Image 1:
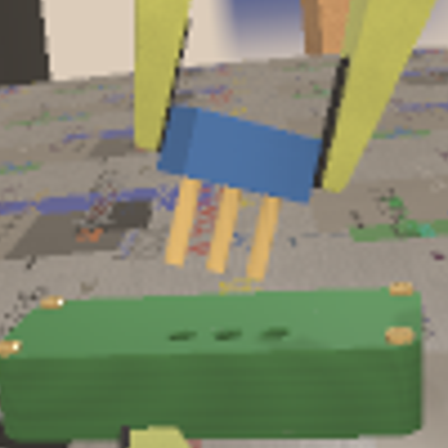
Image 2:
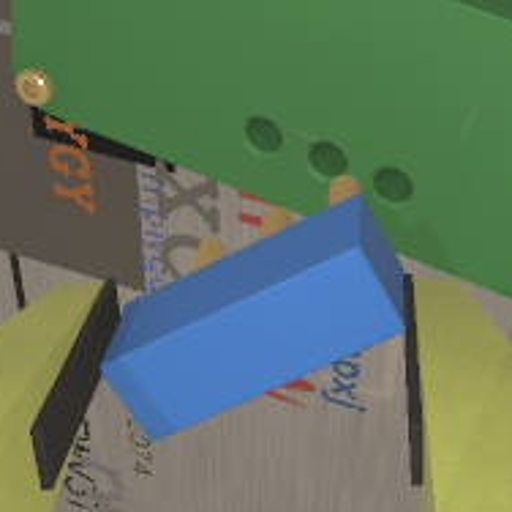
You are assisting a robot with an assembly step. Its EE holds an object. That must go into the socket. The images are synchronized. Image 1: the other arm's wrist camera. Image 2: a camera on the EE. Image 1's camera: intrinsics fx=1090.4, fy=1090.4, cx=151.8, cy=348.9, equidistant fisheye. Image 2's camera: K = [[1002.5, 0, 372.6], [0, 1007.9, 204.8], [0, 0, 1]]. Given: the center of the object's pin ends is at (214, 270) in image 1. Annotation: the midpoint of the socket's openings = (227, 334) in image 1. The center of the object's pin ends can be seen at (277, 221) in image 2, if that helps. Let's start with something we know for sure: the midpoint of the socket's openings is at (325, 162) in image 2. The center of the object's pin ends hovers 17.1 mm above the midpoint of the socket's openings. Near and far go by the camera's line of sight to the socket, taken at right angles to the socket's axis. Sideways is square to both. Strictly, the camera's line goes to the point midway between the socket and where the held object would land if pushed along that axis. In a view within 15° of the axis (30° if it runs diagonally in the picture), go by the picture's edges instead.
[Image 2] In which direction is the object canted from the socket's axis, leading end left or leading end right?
Left
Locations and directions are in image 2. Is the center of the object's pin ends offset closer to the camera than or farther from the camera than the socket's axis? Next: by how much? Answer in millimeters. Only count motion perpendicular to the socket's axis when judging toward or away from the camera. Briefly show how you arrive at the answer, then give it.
Image 2: leading end at (277, 221), socket at (325, 162)
Image 1: leading end at (214, 270), socket at (227, 334)
Let g be the gap along the axis, d the offset away from image 2's camera, and s the offset to the right in image 2
s ≈ -0.6 mm
In image 2 it looks 11.9 mm out along the axis: 0.61 g + 0.79 d = 11.9
In image 1 it looks 15.7 mm out along the axis: 0.95 g - 0.28 d - 0.16 s = 15.7
Solving: g = 17.0 mm, d = 1.9 mm
So: Farther, 1.9 mm
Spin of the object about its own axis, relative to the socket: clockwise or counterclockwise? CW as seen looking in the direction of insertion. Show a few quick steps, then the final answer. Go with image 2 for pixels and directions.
Across its leading end, its midline runs from (200, 257) to (357, 183)
Matched to the socket, that would run from (188, 200) to (364, 241)
So it's rolled about 42° counterclockwise
So: Counterclockwise
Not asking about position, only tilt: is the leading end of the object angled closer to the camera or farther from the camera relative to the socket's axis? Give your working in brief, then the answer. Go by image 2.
Leading end at (277, 221)
30 mm back along its center line: (257, 320)
If it were straight, that would be at (187, 342)
The difference has a component of 46.7 px closer to the camera
At about 5.09 px/mm, that's 46.7 / 5.09 = 9.2 mm
Its rear end leans asin(9.2 / 30) = 18° that way, so its leading end points farther from the camera
So: Farther
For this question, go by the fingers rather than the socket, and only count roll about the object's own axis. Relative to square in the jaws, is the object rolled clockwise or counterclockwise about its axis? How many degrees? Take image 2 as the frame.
Counterclockwise, 26°
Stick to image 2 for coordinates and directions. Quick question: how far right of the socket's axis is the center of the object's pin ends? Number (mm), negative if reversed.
-0.6
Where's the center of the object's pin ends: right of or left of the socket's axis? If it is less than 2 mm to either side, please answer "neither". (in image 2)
neither
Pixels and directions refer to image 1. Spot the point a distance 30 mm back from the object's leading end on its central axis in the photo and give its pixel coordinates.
(241, 150)
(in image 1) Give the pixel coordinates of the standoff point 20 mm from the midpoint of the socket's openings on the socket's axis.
(219, 257)
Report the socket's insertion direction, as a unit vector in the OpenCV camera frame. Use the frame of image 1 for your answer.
[0.11, 0.94, 0.33]
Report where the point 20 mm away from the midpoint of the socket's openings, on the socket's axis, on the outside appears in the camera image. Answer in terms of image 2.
(278, 226)
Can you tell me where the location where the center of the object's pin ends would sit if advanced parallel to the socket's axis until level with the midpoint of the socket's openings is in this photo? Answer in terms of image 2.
(317, 166)
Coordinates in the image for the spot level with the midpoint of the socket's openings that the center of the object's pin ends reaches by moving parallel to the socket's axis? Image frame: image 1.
(221, 336)
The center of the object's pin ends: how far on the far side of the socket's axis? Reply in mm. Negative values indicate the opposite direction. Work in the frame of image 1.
-1.3
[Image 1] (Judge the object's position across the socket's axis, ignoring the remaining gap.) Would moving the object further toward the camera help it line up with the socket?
No
